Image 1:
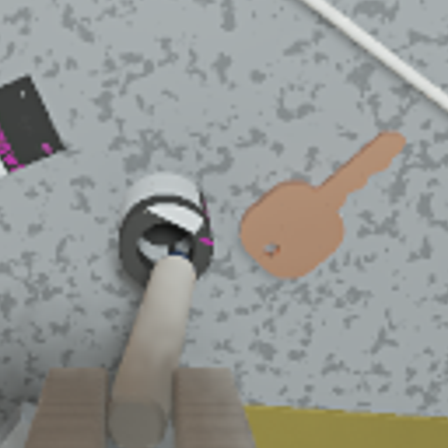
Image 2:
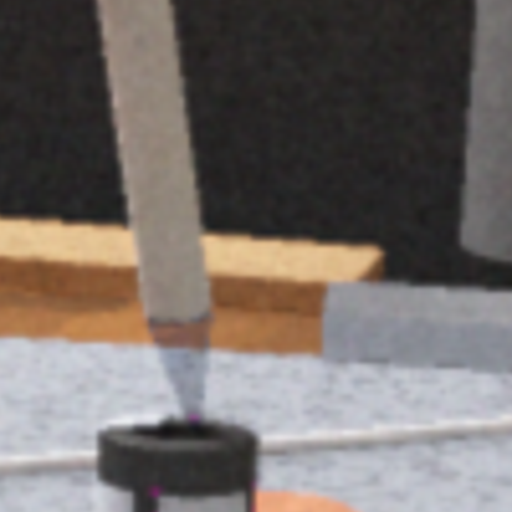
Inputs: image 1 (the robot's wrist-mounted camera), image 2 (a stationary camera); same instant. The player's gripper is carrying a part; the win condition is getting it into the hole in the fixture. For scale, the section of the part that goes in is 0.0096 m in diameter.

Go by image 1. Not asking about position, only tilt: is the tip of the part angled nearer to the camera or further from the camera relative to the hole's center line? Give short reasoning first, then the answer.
Tip at [179, 253]
50 mm back along its center line: [159, 331]
If it were straight, that would be at [190, 367]
The difference has a component of 35.8 px nearer to the camera
At about 4.5 px/mm, that's 35.8 / 4.5 = 8.0 mm
Its tail end leans asin(8.0 / 50) = 9° that way, so its tip points further from the camera
So: Further
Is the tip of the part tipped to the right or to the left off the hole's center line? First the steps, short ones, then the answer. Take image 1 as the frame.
Tip at [179, 253]
50 mm back along its center line: [159, 331]
If it were straight, that would be at [190, 367]
The difference has a component of 28.2 px to the left
At about 5.25 px/mm, that's 28.2 / 5.25 = 5.4 mm
Its tail end leans asin(5.4 / 50) = 6° that way, so its tip points to the right
So: Right
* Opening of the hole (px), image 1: [165, 249]
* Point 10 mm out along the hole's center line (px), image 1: [167, 267]
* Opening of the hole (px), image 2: [179, 431]
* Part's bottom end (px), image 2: [194, 426]
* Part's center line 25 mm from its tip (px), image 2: [170, 257]
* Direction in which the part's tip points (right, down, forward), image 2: [0.11, 0.95, 0.29]
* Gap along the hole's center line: 0.3 mm
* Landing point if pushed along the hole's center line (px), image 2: [194, 428]
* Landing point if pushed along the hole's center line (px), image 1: [179, 252]
